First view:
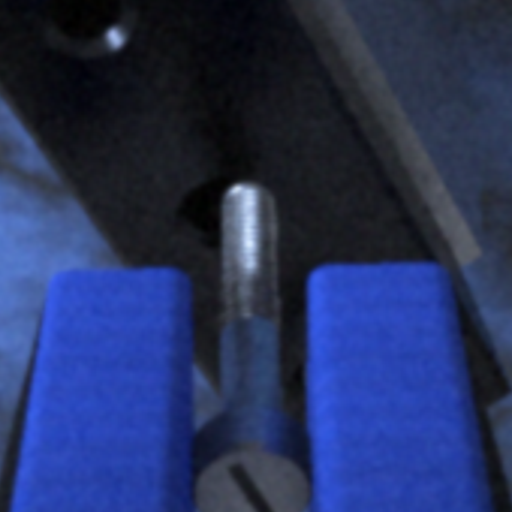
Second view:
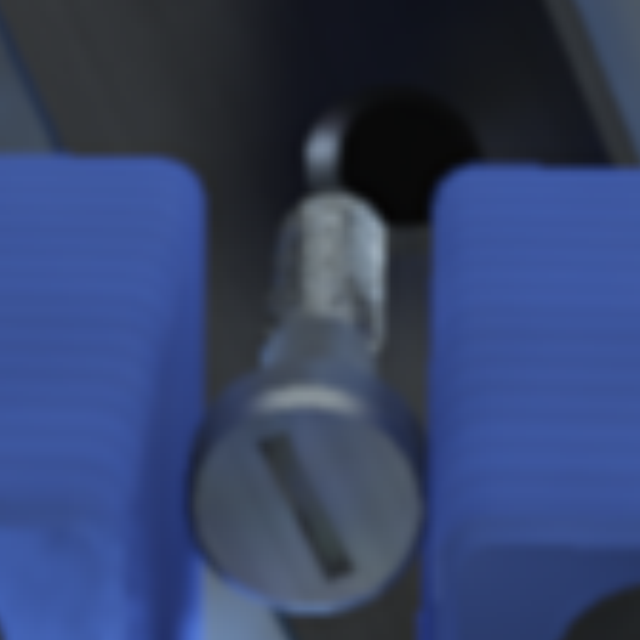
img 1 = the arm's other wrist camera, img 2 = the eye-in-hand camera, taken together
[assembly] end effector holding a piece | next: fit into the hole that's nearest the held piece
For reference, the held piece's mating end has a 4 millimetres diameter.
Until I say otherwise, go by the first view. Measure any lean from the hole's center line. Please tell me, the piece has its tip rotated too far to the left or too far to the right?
Too far to the right.
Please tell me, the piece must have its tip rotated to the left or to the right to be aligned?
To the left.
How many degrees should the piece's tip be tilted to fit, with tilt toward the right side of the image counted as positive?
-10.2°
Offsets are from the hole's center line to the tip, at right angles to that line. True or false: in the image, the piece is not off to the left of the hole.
True
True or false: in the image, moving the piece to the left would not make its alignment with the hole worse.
True
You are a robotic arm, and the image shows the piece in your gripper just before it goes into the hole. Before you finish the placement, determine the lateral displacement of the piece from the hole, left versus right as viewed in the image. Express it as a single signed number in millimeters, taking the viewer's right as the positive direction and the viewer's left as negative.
+2.4 mm
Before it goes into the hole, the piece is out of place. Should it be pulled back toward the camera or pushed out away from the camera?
Pushed out
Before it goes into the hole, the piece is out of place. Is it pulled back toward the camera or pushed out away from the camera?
Pulled back
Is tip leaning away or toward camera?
away
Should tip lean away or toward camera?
toward
